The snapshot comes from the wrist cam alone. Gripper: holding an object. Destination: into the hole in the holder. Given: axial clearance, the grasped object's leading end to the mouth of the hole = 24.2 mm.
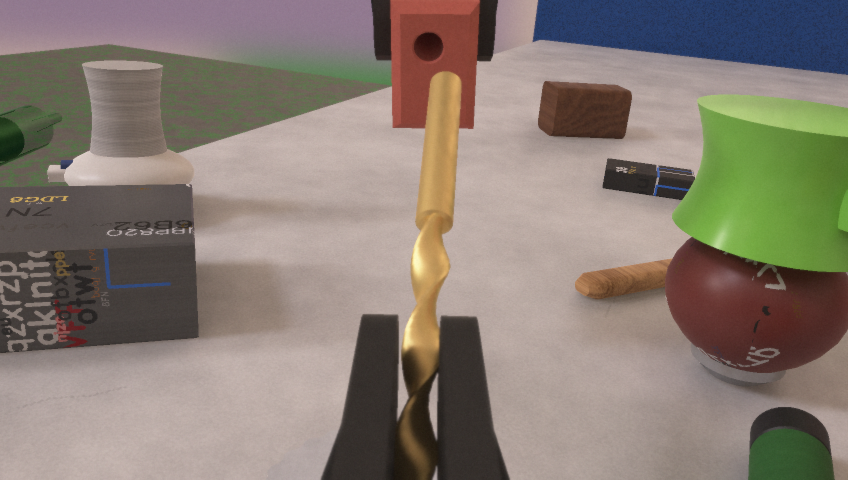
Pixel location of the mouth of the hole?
(428, 47)

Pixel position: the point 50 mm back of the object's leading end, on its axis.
(428, 290)

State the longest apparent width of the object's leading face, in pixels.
25 px

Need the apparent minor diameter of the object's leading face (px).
20 px

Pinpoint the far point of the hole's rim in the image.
(429, 62)

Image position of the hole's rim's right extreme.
(443, 47)

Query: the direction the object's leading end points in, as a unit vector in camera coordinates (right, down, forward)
[0.08, -0.75, 0.66]

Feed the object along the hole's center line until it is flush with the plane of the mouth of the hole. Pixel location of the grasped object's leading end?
(443, 44)

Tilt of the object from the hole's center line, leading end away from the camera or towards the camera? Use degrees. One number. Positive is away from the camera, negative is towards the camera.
-17

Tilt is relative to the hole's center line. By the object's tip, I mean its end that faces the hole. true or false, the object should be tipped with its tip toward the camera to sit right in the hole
false

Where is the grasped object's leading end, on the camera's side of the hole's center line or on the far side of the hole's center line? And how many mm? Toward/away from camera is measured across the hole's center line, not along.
Camera's side, 0.6 mm

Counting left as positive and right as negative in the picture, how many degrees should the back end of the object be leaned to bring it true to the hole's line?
-4°

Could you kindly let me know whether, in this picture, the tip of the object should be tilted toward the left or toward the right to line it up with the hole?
The tip should be tilted toward the left.
